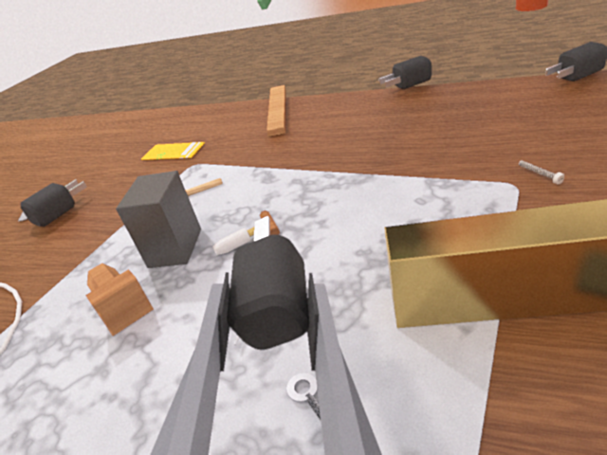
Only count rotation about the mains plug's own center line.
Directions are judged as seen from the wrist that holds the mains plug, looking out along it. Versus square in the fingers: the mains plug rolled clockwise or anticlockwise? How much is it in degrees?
Anticlockwise, 28.9°
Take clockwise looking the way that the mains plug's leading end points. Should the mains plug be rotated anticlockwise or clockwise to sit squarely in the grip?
Clockwise
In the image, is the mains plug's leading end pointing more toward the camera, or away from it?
Away
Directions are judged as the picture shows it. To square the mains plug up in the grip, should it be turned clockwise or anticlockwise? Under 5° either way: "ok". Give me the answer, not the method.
Clockwise
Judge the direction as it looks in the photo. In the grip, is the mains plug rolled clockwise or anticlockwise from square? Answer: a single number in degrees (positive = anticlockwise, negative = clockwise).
+28.9
